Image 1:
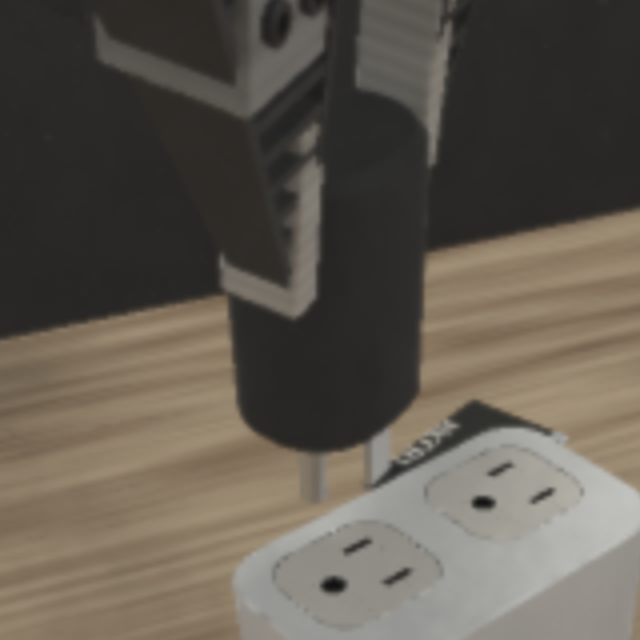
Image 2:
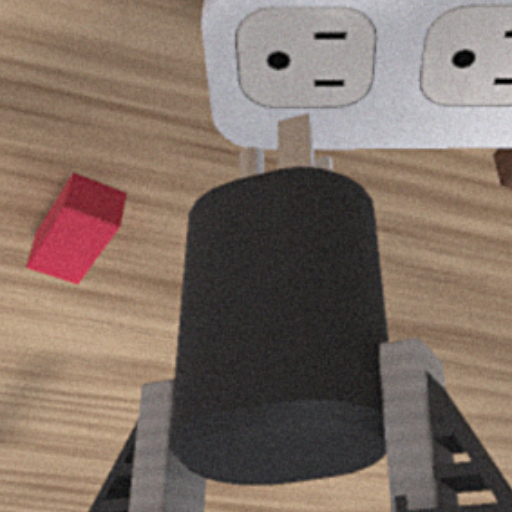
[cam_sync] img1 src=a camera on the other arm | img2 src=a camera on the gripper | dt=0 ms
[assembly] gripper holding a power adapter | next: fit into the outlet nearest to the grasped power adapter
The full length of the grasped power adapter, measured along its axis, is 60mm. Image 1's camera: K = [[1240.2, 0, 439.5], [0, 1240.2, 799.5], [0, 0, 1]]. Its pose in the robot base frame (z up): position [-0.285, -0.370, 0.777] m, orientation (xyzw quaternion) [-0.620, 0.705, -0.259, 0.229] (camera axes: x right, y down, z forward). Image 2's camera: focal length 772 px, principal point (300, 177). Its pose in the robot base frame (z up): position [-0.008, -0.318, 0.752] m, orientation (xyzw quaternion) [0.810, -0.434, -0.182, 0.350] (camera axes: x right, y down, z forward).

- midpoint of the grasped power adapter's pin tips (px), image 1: (331, 479)
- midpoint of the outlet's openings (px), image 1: (357, 572)
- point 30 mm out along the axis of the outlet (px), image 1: (348, 440)
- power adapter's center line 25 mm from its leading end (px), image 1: (329, 354)
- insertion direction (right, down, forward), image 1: [0.00, 0.65, 0.76]
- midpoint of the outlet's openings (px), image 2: (305, 60)
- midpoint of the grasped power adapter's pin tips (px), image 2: (280, 146)
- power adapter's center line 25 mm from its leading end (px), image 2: (281, 253)
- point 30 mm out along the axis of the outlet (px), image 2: (308, 159)
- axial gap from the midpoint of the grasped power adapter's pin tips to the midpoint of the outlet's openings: 24.9 mm
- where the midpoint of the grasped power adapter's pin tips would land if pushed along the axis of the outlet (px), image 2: (281, 65)
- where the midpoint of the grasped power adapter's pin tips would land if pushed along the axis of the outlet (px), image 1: (340, 587)

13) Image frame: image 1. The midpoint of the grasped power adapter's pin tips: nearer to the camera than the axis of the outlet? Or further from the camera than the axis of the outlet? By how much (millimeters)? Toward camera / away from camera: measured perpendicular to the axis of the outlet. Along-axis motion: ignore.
4.3 mm nearer

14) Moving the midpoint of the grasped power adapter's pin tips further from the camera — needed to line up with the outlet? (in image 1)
yes

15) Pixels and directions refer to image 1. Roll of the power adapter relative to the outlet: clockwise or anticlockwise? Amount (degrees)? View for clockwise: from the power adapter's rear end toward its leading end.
19 degrees anticlockwise

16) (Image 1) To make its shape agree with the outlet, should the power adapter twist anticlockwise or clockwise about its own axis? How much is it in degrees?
19 degrees clockwise

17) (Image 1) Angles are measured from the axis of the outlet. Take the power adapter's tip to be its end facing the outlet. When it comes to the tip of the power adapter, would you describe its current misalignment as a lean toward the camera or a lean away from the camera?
Away

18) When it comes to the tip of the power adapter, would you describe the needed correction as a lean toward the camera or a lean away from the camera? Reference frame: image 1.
Toward

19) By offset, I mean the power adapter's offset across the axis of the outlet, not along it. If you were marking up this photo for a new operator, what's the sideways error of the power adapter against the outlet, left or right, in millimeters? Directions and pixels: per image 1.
Left, 3.5 mm

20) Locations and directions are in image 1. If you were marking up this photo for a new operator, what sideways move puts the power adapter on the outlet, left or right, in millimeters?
Right, 3.5 mm

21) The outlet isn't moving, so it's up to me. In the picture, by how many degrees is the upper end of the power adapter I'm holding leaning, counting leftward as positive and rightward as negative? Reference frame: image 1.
-3°
